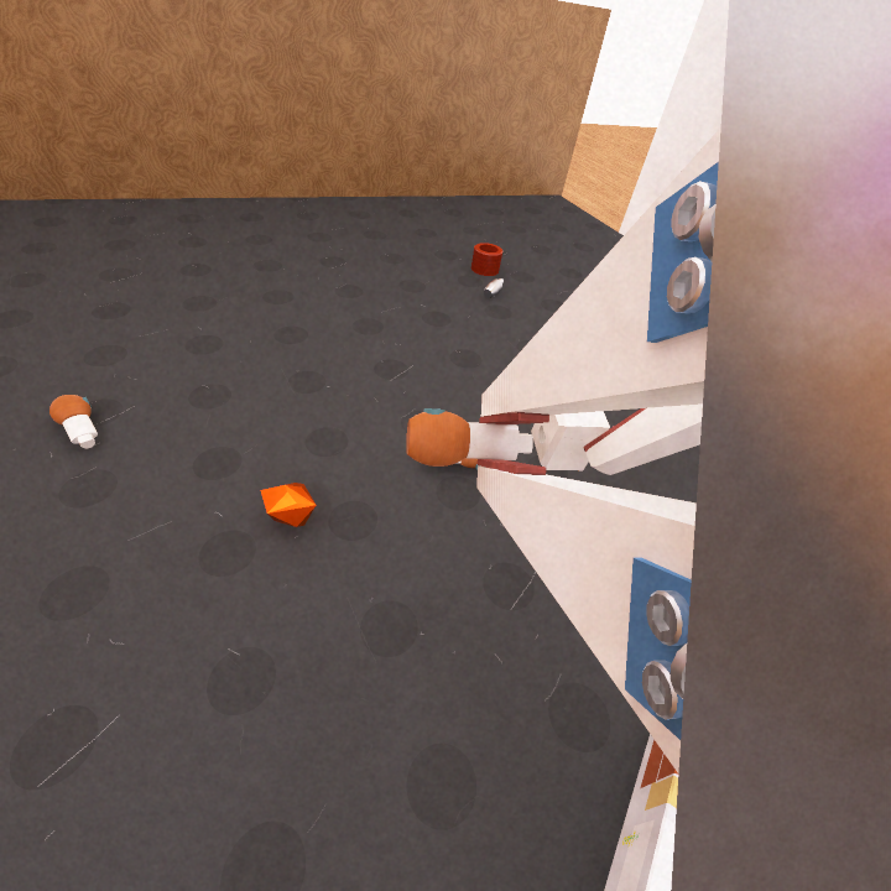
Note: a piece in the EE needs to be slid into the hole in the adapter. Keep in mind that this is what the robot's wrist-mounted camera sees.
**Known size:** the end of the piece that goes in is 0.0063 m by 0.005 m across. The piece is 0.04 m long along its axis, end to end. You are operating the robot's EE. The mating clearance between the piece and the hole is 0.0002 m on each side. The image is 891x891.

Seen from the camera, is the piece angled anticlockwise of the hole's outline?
No
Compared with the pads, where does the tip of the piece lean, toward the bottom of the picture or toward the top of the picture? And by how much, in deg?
0°
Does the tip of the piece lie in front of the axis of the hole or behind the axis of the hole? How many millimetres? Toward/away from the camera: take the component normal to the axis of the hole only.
5.9 mm in front
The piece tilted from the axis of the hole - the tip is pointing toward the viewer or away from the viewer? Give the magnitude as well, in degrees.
2° away
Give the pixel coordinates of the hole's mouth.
(542,434)
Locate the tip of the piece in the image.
(530,443)
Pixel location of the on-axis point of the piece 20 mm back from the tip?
(471,440)
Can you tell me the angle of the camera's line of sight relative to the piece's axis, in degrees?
67
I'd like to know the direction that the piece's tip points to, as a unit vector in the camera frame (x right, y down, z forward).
[0.97, 0.05, 0.22]
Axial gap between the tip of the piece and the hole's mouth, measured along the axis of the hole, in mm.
6.3 mm
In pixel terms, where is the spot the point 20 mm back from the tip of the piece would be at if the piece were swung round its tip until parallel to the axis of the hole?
(471,442)
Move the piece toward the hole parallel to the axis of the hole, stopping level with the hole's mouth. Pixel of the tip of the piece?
(548,444)
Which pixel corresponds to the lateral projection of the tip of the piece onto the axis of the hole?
(524,434)
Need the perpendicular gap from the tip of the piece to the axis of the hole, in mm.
6.6
